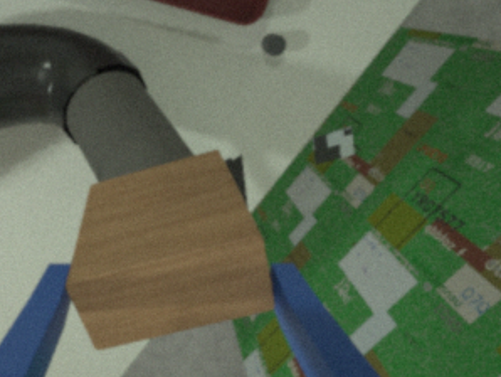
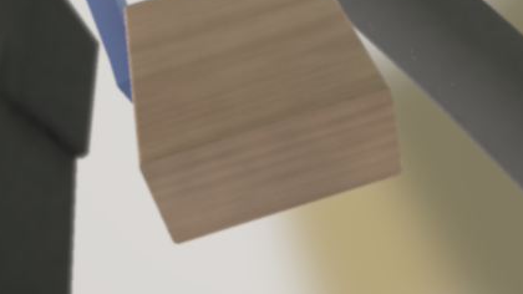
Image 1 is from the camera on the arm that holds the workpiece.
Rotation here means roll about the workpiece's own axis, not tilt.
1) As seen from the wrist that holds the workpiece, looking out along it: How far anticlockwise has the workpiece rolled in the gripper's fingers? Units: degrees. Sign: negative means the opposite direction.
16

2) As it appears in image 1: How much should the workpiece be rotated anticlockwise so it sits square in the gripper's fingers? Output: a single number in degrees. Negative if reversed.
-16

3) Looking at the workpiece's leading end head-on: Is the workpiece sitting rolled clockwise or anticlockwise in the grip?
clockwise

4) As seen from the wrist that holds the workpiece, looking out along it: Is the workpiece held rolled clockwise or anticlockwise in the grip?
anticlockwise
